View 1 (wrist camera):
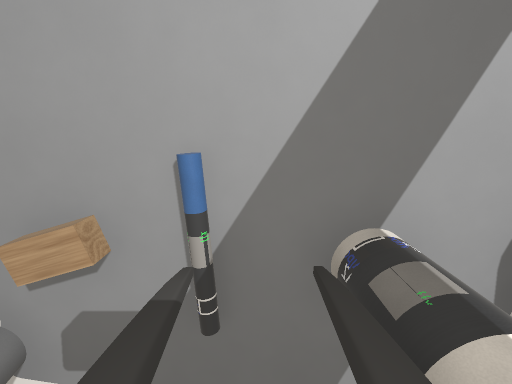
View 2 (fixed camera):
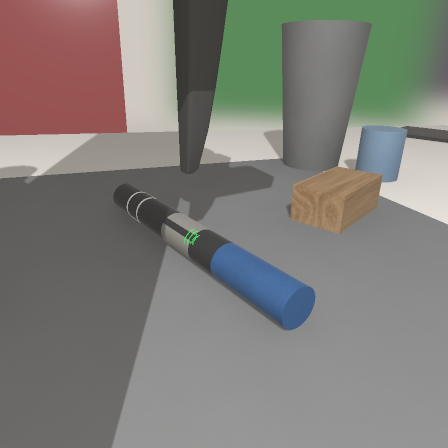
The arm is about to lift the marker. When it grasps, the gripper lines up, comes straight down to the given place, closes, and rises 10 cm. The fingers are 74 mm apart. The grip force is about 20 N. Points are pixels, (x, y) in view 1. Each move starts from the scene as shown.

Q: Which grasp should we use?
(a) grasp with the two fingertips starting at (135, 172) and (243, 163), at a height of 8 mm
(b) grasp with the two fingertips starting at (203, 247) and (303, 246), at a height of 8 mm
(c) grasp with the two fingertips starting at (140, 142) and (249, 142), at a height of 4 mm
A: (a)
